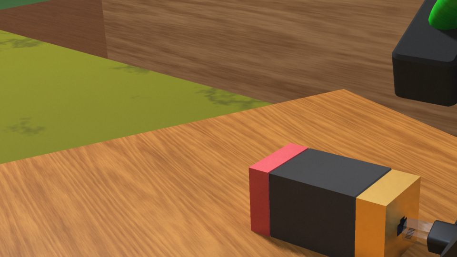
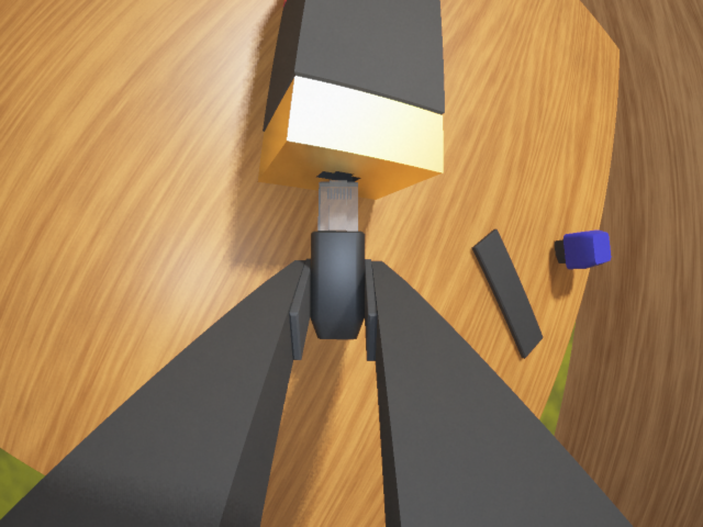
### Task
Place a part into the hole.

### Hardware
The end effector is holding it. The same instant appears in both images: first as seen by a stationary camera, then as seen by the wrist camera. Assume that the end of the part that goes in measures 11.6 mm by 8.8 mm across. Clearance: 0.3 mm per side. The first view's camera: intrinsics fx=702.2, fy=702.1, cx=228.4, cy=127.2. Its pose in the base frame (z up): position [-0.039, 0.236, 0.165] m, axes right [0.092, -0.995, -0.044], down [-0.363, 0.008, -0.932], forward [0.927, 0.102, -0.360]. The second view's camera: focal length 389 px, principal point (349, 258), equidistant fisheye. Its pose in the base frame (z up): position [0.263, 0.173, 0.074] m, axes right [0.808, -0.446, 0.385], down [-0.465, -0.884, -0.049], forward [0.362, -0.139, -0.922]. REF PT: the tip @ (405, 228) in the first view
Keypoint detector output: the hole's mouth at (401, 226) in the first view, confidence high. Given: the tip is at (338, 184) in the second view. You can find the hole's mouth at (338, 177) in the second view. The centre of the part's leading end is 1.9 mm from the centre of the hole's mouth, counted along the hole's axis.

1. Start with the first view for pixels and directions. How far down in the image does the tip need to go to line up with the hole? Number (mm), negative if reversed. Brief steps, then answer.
Tip at (405, 228), hole at (401, 226)
Gap along the axis ≈ 1.9 mm
Pushed straight in, it lands at (402, 227)
Its miss has a component of 0.8 px down in the image
Scale that way ≈ 1.79 px/mm
Offset = 0.8 / 1.79 = 0.4 mm
Answer: -0.4
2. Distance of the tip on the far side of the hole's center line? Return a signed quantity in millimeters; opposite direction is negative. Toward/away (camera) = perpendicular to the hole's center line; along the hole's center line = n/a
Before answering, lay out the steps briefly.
The first view: tip at (405, 228), hole at (401, 226)
The second view: tip at (338, 184), hole at (338, 177)
Let g be the gap along the axis, d the offset away from the first view's camera, and s the offset downward in the first view
s ≈ 0.4 mm
In the first view it looks 2.1 mm out along the axis: 0.94 g + 0.35 d = 2.1
In the second view it looks 0.3 mm across the axis (right is positive): 0.63 d - 0.78 s = 0.3
Solving: g = 1.9 mm, d = 1.0 mm
Answer: 1.0
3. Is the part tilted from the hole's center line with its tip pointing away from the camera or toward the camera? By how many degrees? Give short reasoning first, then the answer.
If it were straight, the part would be seen about 70° from end-on
It's seen about 73° from end-on
Its rear end leans 73 - 70 = 3° away from the camera, so its tip points toward the camera
Answer: 3° toward
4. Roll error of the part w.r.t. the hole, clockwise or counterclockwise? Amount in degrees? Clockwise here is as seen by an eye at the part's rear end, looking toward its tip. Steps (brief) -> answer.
Across its tip, its midline runs from (401, 236) to (409, 221)
Matched to the hole, that would run from (401, 233) to (409, 224)
So it's rolled about 23° counterclockwise
Answer: 23° counterclockwise
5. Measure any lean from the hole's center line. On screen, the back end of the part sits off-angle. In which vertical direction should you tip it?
Down
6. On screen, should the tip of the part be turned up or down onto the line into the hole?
up
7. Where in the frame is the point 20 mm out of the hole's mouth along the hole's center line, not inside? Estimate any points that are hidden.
(436, 236)
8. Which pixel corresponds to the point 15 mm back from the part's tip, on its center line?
(431, 235)
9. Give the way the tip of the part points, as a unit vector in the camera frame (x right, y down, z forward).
[-0.82, -0.17, 0.54]
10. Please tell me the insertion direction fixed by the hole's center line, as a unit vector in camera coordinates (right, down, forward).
[-0.79, -0.19, 0.59]
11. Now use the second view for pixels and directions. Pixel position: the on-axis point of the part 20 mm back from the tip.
(338, 250)
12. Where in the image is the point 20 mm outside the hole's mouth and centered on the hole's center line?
(333, 242)
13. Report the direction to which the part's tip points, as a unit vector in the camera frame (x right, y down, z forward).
[0.01, -1.00, 0.05]
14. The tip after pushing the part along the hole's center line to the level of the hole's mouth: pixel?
(339, 178)
